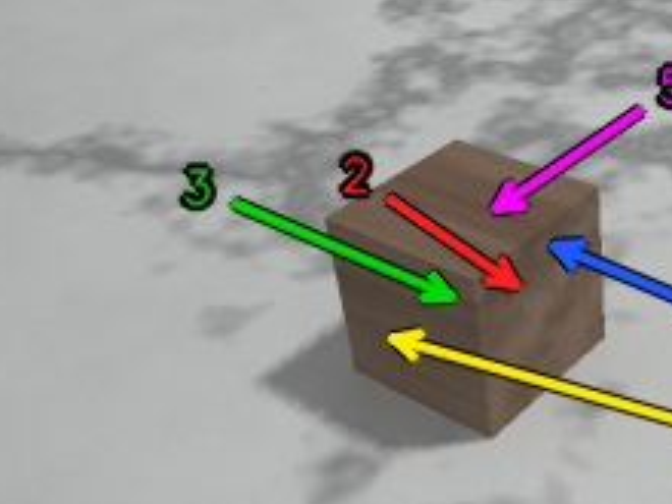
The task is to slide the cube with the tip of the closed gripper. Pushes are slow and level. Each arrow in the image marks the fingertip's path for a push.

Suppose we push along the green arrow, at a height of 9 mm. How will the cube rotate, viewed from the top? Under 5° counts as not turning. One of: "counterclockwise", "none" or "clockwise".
none
